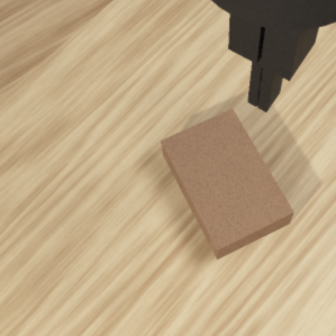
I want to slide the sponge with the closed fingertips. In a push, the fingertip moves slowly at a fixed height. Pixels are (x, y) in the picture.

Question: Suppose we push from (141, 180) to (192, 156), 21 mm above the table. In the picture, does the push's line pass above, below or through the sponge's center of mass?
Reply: Above it

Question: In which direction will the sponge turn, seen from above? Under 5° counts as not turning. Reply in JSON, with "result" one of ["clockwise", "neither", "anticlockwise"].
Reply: {"result": "clockwise"}
